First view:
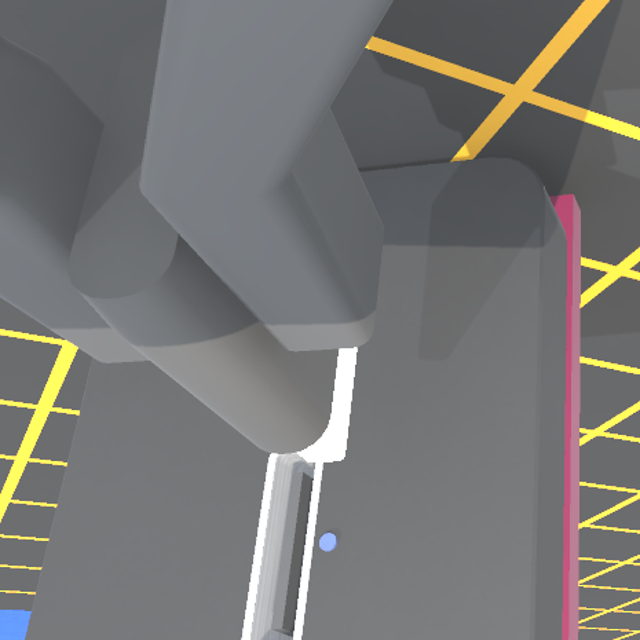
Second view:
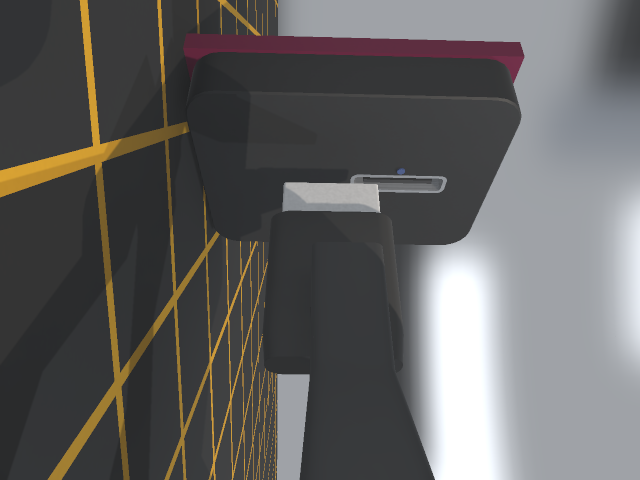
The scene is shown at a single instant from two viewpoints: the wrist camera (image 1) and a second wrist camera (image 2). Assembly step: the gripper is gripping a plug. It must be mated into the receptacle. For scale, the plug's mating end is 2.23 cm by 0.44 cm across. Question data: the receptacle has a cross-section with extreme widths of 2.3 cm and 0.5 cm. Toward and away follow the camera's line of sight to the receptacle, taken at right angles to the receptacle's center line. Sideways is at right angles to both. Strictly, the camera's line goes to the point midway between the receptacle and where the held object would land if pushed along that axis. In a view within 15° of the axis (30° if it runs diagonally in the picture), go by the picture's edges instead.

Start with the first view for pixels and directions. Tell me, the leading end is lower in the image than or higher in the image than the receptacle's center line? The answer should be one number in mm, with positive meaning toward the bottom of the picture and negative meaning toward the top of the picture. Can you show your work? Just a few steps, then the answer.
Leading end at (336, 368), receptacle at (284, 546)
Gap along the axis ≈ 8.1 mm
Pushed straight in, it lands at (364, 393)
Its miss has a component of 170.6 px toward the top of the picture
Scale that way ≈ 9.03 px/mm
Offset = 170.6 / 9.03 = 18.9 mm
=> -18.9
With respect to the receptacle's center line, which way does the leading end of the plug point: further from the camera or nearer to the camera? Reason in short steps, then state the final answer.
If it were straight, the plug would be seen about 34° from end-on
It's seen about 30° from end-on
Its back end leans 34 - 30 = 4° nearer to the camera, so its leading end points further from the camera
=> Further
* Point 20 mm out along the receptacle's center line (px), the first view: (192, 498)
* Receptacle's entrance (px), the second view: (397, 183)
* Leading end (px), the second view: (330, 188)
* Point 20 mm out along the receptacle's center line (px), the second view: (403, 249)
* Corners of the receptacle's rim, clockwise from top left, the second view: (354, 176), (443, 178), (439, 190), (353, 189)
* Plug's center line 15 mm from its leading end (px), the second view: (331, 238)
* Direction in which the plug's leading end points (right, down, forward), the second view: [0.00, -0.79, 0.61]
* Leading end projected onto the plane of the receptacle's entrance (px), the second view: (330, 163)
